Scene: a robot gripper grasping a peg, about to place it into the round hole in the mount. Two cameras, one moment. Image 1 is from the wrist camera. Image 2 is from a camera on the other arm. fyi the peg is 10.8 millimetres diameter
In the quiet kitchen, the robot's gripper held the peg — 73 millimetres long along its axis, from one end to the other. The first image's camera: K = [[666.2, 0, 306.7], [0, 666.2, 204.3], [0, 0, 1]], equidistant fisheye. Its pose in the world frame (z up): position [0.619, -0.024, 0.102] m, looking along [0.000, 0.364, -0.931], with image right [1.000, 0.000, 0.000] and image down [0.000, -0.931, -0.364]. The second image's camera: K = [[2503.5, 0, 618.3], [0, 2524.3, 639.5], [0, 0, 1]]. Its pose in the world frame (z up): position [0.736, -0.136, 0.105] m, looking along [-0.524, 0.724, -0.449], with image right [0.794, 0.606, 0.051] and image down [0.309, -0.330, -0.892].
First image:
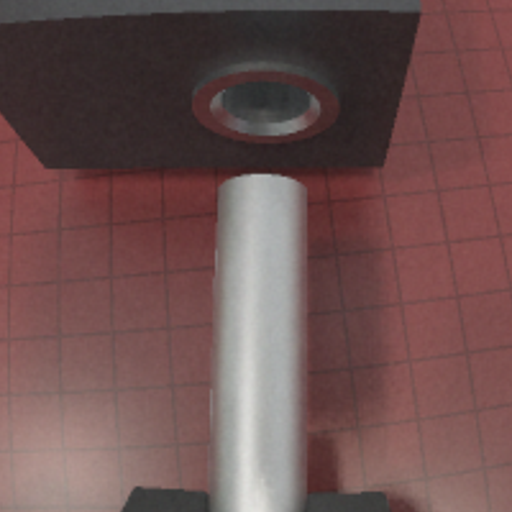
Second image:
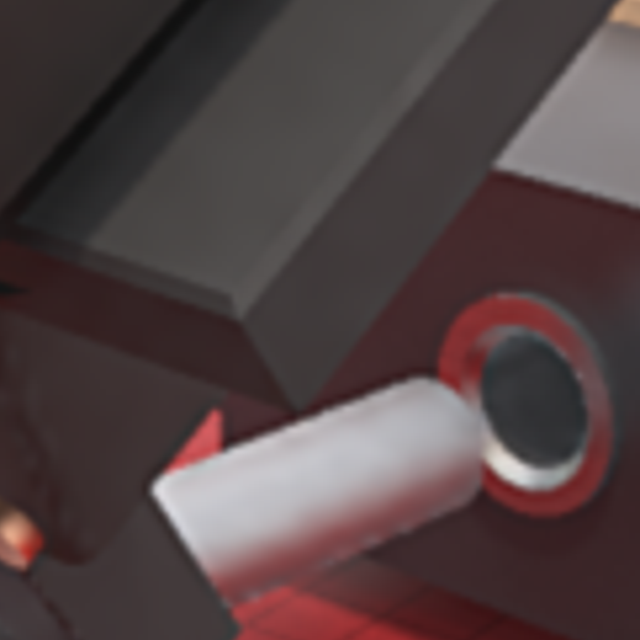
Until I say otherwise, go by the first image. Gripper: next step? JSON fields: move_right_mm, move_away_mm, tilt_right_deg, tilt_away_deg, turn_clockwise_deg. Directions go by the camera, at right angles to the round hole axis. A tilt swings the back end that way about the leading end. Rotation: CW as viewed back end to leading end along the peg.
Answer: {"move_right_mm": 0.0, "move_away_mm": 0.0, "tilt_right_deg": 0, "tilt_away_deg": 0, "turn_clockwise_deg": 0}
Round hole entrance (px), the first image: x=265, y=110
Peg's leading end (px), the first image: x=263, y=192
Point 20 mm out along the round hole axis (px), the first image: x=261, y=261
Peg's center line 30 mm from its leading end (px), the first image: x=258, y=447
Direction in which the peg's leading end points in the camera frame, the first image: [0.00, -0.93, 0.36]
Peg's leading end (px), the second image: x=433, y=444
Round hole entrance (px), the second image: x=523, y=407
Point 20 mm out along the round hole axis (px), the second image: x=360, y=475
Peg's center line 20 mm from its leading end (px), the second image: x=257, y=518
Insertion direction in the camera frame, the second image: [0.61, -0.33, 0.72]
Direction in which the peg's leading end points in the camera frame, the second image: [0.61, -0.33, 0.72]
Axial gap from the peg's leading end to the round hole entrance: 11.3 mm
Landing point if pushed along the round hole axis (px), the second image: x=523, y=407
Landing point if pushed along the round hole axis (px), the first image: x=265, y=110
